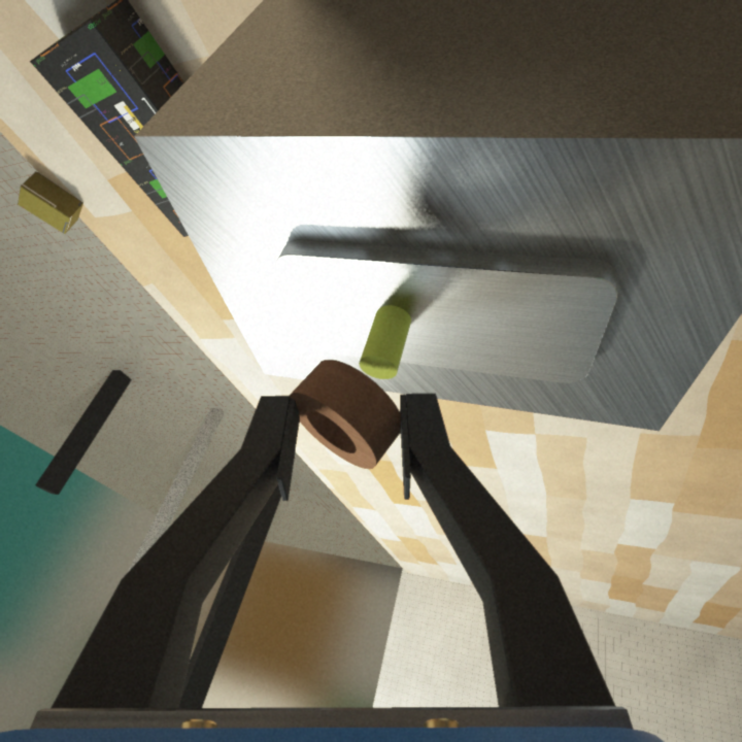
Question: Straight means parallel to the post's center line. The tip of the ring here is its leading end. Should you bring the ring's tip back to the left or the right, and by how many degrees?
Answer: The left, 21°
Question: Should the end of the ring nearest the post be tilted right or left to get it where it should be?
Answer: left
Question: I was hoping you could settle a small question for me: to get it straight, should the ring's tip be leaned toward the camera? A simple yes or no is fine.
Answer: No
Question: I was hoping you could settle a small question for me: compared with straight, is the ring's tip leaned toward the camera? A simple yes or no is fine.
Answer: Yes
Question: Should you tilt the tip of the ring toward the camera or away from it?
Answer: away
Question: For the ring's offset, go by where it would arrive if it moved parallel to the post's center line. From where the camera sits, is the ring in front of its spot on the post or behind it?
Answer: in front
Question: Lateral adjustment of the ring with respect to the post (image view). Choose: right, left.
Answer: Right
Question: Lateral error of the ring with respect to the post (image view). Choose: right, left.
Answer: Left
